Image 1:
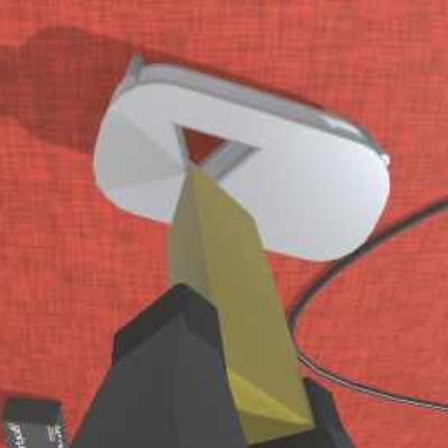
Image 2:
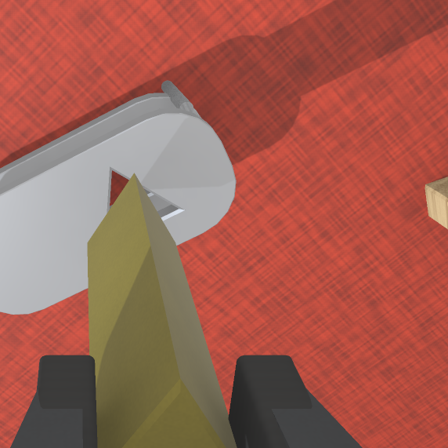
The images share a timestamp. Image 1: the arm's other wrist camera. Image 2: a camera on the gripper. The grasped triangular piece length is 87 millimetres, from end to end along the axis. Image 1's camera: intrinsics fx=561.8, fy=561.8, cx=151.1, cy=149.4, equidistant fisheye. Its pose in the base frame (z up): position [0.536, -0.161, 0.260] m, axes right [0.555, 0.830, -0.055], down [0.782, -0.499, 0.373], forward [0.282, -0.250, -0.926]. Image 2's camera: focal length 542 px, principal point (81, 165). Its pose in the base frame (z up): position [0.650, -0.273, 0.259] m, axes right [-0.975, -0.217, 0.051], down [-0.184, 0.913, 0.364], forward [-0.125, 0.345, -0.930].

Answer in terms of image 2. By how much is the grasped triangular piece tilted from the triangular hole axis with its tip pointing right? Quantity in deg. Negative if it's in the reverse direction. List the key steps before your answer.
Tip at (132, 218)
50 mm back along its center line: (150, 319)
If it were straight, that would be at (161, 314)
The difference has a component of 11.9 px left
At about 4.19 px/mm, that's 11.9 / 4.19 = 2.8 mm
Its back end leans asin(2.8 / 50) = 3° that way, so its tip points right
So: 3

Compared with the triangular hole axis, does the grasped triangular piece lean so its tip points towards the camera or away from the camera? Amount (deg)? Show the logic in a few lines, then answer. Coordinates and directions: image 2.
If it were straight, the grasped triangular piece would be seen about 28° from end-on
It's seen about 29° from end-on
Its back end leans 29 - 28 = 1° away from the camera, so its tip points towards the camera
So: towards, 1 degree

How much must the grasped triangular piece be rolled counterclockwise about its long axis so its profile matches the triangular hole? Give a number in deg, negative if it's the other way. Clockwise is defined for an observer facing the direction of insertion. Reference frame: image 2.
28

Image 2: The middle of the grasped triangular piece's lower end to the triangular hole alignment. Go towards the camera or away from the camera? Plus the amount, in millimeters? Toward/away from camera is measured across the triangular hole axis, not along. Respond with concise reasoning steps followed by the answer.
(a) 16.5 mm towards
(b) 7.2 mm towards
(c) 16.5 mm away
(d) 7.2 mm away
Image 2: tip at (132, 218), triangular hole at (133, 209)
Image 1: tip at (203, 205), triangular hole at (208, 160)
Let g be the gap along the axis, d the offset away from image 2's camera, and s the offset to the right in image 2
s ≈ -1.3 mm
In image 2 it looks 2.8 mm out along the axis: 0.46 g + 0.89 d + 0.01 s = 2.8
In image 1 it looks 14.0 mm out along the axis: 0.39 g - 0.77 d - 0.51 s = 14.0
Solving: g = 20.0 mm, d = -7.2 mm
So: d
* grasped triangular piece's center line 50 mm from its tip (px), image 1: (220, 304)
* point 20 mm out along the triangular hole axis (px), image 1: (210, 185)
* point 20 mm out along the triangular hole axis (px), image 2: (141, 236)
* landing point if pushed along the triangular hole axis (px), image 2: (124, 193)
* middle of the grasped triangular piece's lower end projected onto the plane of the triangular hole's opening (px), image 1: (201, 178)
